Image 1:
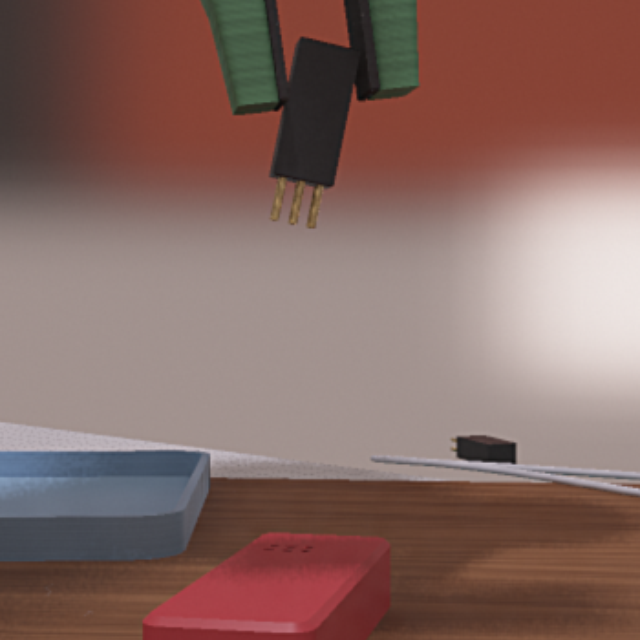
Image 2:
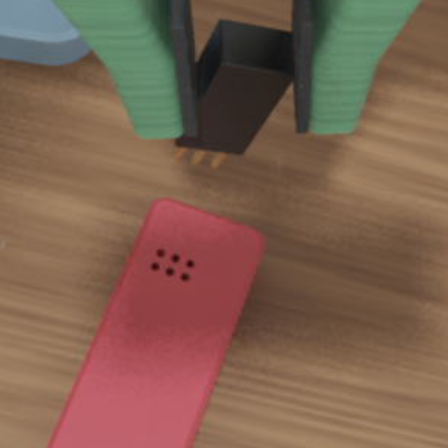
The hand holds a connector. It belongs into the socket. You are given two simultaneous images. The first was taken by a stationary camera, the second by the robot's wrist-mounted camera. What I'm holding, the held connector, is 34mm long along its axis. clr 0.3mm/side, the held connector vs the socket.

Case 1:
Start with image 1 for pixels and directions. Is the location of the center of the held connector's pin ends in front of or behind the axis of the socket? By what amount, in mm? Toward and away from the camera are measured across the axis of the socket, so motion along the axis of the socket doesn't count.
in front, 5.4 mm
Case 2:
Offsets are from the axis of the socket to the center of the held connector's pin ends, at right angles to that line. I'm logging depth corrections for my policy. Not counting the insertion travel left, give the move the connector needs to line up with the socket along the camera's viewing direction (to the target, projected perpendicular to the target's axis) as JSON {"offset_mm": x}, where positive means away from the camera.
{"offset_mm": 5.4}
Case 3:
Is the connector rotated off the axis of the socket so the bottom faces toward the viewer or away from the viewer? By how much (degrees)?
toward, 1.1°
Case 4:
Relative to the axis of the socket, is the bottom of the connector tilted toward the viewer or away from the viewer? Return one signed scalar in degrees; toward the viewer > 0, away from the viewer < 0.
+1.1
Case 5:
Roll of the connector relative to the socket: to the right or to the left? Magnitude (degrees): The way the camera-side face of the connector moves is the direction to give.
right, 20.7°
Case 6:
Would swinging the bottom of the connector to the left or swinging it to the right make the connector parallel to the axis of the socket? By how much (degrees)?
right, 11.0°
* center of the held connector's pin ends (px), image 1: [292, 224]
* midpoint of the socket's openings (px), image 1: [289, 548]
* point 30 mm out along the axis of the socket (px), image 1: [290, 392]
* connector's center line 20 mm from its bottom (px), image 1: [313, 119]
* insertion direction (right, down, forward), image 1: [-0.01, 1.00, 0.02]
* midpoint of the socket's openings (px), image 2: [172, 264]
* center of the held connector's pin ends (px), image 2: [194, 152]
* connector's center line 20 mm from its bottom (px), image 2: [229, 94]
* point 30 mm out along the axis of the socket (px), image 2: [182, 206]
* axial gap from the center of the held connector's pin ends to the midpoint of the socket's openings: 62.2 mm
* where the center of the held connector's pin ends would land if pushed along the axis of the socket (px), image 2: [171, 287]
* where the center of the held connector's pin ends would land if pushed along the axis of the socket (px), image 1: [290, 553]
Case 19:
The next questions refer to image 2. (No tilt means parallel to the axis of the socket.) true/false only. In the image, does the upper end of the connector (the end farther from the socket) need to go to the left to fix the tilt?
true
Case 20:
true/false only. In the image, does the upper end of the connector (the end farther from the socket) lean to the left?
false
